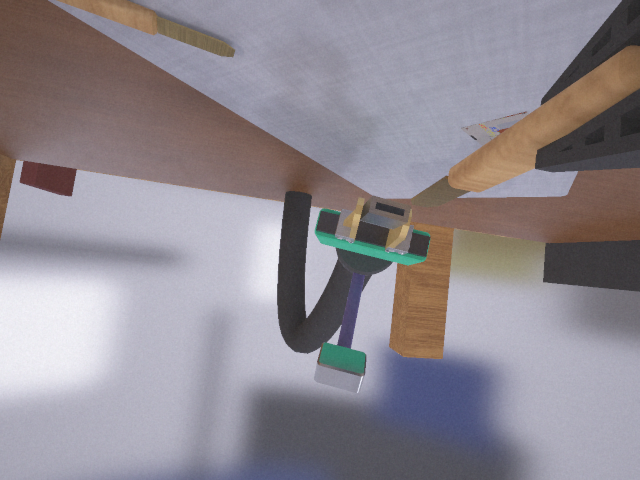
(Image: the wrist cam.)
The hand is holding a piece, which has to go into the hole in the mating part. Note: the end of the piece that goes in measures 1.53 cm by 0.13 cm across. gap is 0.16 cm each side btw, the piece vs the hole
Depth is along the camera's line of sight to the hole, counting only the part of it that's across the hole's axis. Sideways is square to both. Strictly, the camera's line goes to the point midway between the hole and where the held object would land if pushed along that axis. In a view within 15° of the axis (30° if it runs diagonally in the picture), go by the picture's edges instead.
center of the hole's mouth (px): (390, 209)
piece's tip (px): (419, 205)
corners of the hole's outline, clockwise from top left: (376, 201), (405, 209), (403, 216), (375, 208)
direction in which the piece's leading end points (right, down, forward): [-0.07, 0.10, 0.99]
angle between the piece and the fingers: 0 deg
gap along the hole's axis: 25.1 mm
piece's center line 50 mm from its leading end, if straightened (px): (468, 178)
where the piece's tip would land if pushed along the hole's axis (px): (404, 213)
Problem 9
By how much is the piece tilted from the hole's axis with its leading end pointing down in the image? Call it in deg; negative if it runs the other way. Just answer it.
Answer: 0
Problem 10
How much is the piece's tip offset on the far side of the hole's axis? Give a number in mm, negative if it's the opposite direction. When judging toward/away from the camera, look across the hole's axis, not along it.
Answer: +6.2
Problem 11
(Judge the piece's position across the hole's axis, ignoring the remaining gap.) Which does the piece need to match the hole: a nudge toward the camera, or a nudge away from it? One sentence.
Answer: It needs a nudge toward the camera.
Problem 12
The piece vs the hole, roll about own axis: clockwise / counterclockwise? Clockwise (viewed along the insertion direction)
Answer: counterclockwise
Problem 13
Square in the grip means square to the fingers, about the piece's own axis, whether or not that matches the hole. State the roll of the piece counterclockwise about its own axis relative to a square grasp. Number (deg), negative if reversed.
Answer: 0
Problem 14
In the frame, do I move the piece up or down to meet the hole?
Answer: up
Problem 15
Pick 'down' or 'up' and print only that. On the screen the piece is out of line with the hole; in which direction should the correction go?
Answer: up
